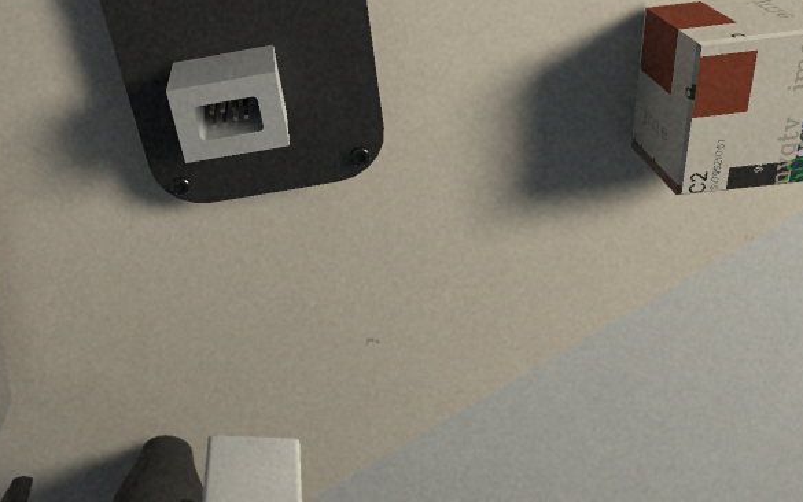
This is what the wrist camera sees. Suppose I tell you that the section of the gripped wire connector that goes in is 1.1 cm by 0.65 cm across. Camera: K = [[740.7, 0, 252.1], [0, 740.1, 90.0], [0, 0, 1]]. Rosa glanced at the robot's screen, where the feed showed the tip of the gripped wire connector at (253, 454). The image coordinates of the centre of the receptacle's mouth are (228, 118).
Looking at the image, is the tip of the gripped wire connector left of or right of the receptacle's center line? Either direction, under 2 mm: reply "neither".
right

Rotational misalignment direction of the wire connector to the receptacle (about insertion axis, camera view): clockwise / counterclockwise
clockwise

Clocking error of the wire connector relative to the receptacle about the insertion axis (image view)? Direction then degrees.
CW 12 deg

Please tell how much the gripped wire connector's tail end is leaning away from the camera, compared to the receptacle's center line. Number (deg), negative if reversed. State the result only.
-1

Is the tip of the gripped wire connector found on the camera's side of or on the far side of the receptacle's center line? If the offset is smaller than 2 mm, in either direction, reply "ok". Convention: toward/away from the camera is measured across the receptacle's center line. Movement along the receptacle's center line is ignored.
far side

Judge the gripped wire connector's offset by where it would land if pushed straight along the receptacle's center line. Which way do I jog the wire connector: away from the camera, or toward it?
toward

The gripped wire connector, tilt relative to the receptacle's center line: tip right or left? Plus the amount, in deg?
2 deg right

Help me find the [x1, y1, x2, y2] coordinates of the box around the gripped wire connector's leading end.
[208, 432, 299, 474]

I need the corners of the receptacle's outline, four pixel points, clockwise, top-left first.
(192, 107), (256, 95), (264, 130), (201, 141)

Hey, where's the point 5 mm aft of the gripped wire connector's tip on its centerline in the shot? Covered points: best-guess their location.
(252, 490)

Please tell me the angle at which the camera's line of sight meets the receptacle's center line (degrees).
27

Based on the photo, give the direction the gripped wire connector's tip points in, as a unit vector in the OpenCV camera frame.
[0.03, -0.40, 0.91]

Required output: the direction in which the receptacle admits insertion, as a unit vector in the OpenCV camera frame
[0.00, -0.43, 0.91]

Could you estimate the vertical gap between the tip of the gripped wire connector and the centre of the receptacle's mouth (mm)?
54.2

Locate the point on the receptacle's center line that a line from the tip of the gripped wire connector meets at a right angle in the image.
(214, 342)

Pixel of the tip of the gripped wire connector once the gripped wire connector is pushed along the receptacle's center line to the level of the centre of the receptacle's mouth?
(253, 203)
